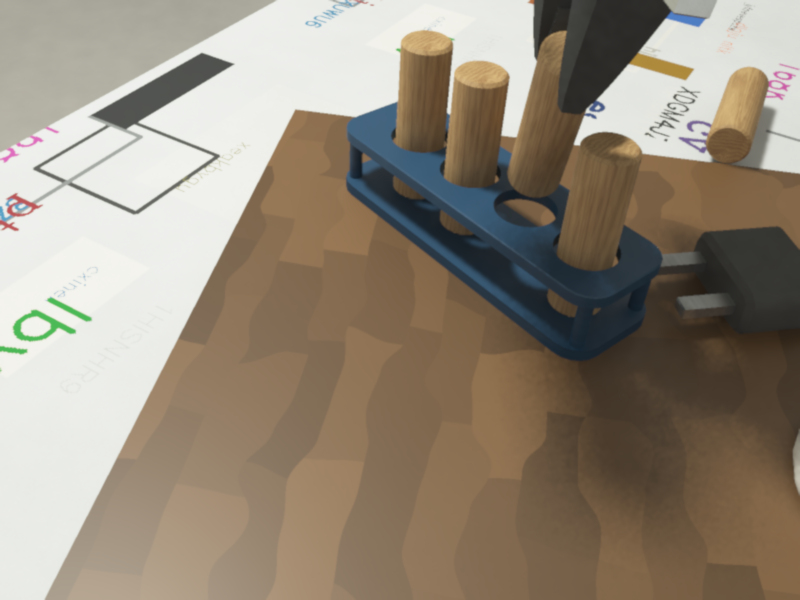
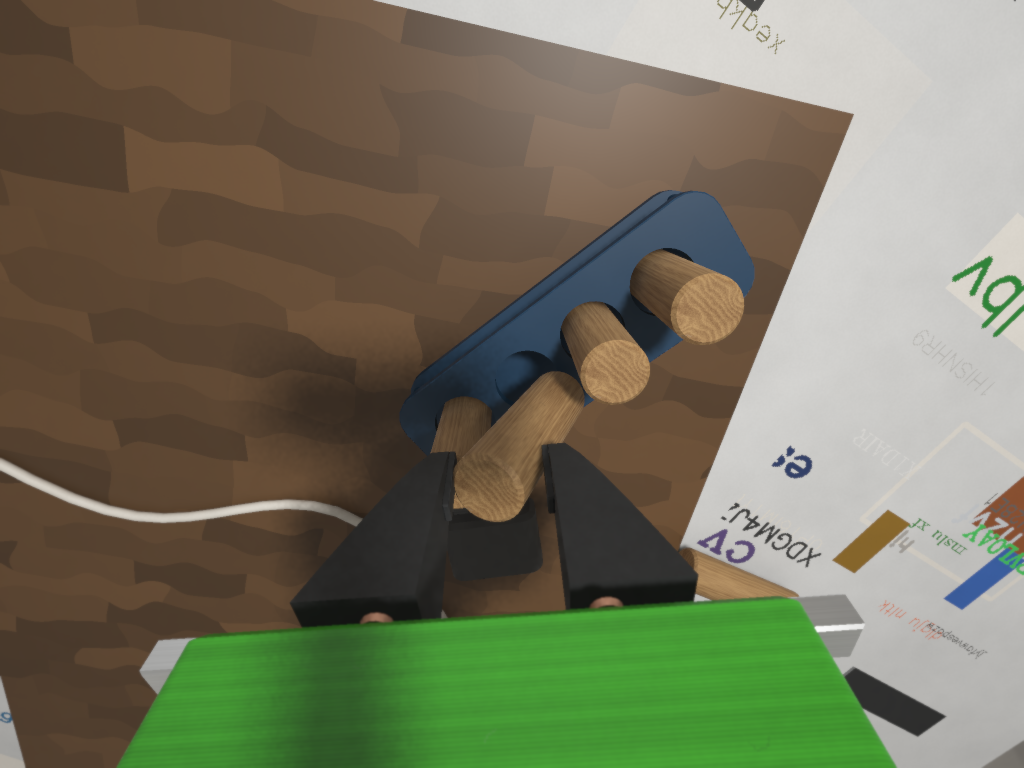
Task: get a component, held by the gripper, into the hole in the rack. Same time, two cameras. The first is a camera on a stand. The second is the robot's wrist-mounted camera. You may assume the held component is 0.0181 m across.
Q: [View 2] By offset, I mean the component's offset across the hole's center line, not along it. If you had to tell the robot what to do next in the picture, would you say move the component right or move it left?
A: I'd say move it left.
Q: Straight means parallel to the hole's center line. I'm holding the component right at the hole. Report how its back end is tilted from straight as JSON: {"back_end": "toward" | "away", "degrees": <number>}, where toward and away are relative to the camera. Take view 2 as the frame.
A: {"back_end": "toward", "degrees": 5}
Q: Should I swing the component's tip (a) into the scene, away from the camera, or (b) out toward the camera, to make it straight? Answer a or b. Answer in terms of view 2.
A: b
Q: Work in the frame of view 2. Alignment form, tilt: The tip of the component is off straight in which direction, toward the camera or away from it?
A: The tip is off straight by 5° away from the camera.
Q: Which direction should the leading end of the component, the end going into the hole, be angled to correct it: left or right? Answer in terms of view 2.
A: left
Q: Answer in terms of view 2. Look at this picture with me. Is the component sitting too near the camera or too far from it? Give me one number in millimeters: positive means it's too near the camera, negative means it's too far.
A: -5.2 mm
